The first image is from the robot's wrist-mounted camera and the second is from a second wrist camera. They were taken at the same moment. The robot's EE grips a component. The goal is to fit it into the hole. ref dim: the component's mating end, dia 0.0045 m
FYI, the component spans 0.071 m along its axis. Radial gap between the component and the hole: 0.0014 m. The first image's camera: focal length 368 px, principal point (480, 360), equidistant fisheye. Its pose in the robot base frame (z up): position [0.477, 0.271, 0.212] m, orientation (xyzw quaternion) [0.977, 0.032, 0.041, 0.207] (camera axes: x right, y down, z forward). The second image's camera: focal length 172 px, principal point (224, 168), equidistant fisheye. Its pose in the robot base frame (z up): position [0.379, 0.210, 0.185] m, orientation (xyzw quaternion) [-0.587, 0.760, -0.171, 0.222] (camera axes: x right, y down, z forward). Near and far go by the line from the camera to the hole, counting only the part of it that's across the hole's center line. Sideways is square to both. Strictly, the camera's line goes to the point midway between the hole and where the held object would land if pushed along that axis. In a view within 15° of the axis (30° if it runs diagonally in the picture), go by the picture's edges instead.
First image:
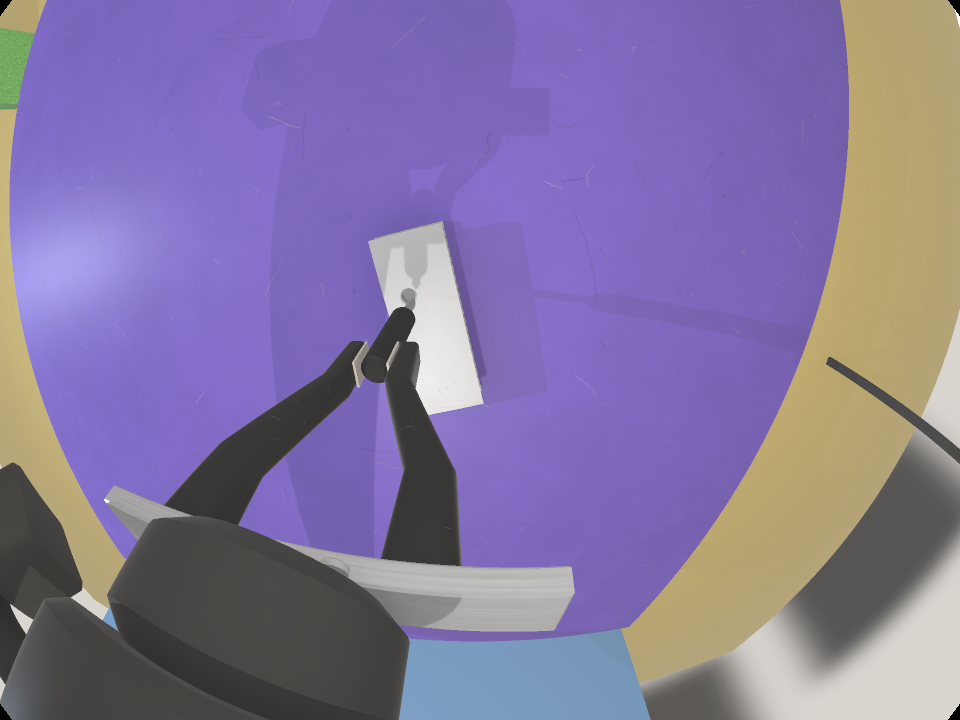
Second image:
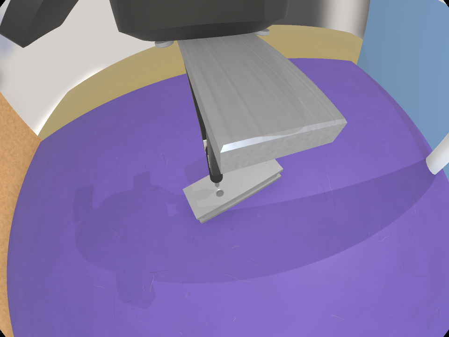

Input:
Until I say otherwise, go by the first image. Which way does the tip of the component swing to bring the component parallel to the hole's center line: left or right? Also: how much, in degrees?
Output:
3 deg left

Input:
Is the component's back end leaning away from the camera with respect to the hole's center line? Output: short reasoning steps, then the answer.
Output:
If it were straight, the component would be seen about 16° from end-on
It's seen about 24° from end-on
Its back end leans 24 - 16 = 8° away from the camera, so its tip points towards the camera
So: Yes

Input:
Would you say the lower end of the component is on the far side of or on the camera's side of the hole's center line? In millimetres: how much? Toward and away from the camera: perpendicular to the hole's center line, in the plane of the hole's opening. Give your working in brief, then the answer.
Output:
The first image: tip at (413, 298), hole at (408, 296)
The second image: tip at (217, 187), hole at (219, 192)
Let g be the gap along the axis, d the offset away from the first image's camera, and s the offset to the right in the first image
s ≈ 3.1 mm
In the first image it looks 0.0 mm out along the axis: 0.27 g + 0.96 d - 0.03 s = 0.0
In the second image it looks 6.1 mm out along the axis: 0.43 g - 0.46 d + 0.78 s = 6.1
Solving: g = 6.7 mm, d = -1.8 mm
So: 1.8 mm to the camera's side
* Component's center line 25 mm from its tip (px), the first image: (403, 318)
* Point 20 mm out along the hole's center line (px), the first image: (403, 306)
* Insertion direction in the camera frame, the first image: [-0.07, -0.41, 0.91]
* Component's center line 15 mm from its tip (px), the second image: (216, 181)
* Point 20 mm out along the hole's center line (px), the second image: (216, 184)
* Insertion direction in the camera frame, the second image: [0.14, 0.52, 0.84]
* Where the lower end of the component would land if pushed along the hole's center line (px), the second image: (218, 190)
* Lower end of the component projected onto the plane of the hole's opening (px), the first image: (415, 295)

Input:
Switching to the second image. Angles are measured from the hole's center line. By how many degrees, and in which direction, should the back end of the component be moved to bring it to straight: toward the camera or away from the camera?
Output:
6°, away from the camera
